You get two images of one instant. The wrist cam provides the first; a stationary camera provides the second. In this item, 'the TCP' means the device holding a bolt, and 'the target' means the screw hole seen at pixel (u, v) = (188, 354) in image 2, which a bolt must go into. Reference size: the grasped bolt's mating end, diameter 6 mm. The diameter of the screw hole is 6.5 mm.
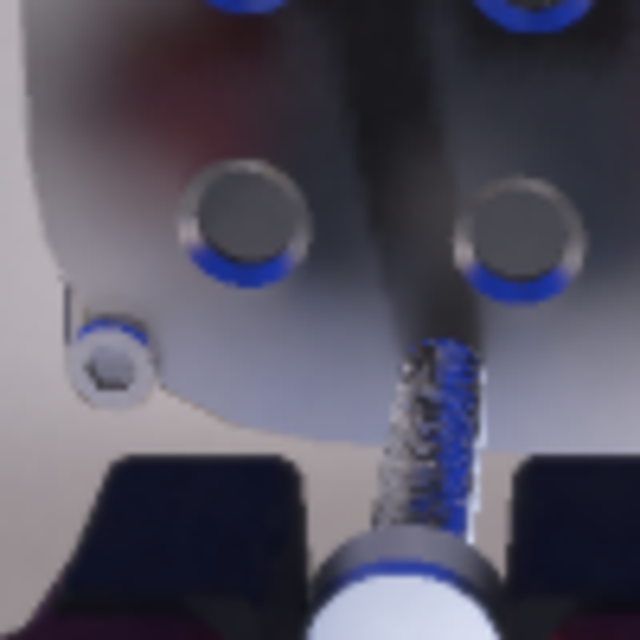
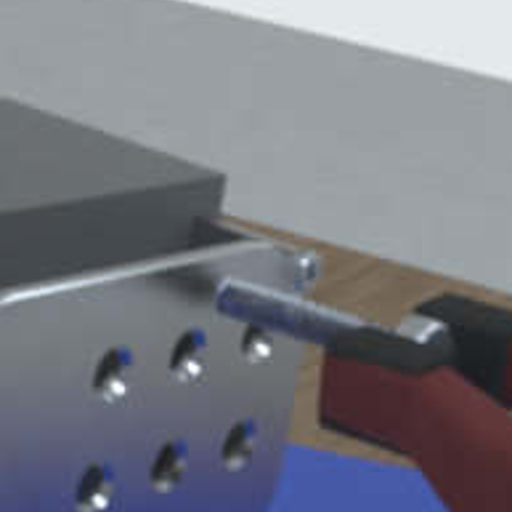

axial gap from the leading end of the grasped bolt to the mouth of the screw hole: 2 mm
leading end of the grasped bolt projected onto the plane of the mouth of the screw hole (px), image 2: (216, 292)
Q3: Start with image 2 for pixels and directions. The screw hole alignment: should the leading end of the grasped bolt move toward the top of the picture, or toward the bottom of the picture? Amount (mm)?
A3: down, 10 mm
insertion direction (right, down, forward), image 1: [-0.02, -0.46, 0.89]
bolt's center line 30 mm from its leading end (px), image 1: (412, 595)
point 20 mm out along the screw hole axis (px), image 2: (294, 397)
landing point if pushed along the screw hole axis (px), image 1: (445, 368)
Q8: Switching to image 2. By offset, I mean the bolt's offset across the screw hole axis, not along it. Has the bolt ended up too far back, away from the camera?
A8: Yes
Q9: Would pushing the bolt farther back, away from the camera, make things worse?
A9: Yes
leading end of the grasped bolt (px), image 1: (443, 377)
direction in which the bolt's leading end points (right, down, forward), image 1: [-0.02, -0.50, 0.87]
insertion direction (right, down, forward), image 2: [-0.75, -0.32, 0.57]
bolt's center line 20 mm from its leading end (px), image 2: (334, 331)
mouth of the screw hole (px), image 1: (519, 241)
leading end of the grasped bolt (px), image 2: (225, 296)
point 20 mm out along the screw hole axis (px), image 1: (511, 347)
